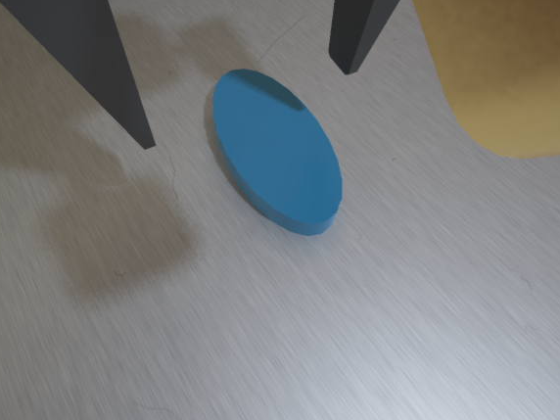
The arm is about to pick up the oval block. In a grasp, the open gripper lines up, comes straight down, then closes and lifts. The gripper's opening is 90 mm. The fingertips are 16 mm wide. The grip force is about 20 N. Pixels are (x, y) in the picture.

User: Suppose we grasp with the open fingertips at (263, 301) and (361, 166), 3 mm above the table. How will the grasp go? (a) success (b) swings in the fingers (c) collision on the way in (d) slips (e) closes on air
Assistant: d
